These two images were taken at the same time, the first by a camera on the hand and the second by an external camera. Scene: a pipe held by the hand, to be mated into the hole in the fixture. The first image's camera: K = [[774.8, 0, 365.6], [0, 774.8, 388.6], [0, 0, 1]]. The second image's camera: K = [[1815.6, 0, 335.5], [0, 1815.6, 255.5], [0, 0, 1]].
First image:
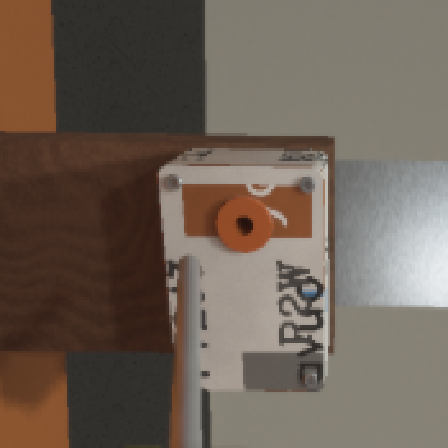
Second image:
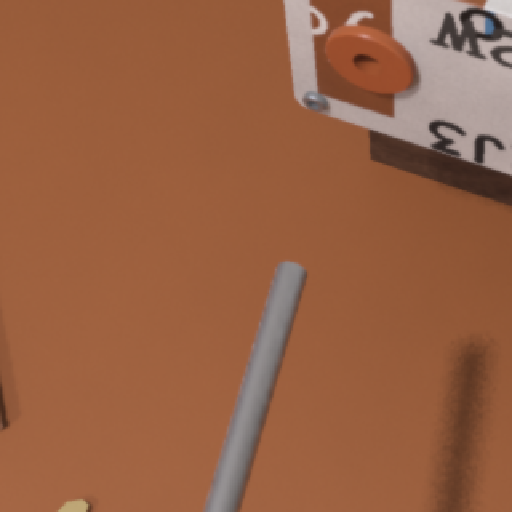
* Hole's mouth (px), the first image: (243, 225)
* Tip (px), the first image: (189, 265)
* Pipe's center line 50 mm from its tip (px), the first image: (187, 355)
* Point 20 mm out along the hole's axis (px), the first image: (235, 239)
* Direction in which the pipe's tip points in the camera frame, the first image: [-0.17, -0.57, 0.81]
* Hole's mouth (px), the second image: (368, 65)
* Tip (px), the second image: (291, 272)
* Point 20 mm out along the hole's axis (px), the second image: (330, 141)
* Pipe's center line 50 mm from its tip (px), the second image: (229, 483)
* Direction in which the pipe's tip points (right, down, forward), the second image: [0.21, -0.77, 0.60]
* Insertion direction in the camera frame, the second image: [0.38, -0.82, 0.43]
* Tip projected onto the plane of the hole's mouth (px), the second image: (376, 94)
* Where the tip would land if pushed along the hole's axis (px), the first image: (214, 229)
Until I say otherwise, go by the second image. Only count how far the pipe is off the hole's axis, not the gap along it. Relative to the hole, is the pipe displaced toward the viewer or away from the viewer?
Away from the viewer
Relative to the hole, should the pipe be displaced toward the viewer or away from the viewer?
Toward the viewer
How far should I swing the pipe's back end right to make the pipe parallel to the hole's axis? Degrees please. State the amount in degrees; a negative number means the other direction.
-7.4
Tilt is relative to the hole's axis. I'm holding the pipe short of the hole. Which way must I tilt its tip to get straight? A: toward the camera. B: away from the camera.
A
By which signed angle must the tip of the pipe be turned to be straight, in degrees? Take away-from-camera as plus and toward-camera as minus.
-12.1°
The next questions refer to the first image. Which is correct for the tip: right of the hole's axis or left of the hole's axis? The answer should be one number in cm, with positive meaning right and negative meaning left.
-1.01
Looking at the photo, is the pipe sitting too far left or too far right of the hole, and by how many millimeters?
Too far left, 10.1 mm
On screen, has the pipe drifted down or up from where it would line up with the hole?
Down
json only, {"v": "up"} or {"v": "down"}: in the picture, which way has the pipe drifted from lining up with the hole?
{"v": "down"}
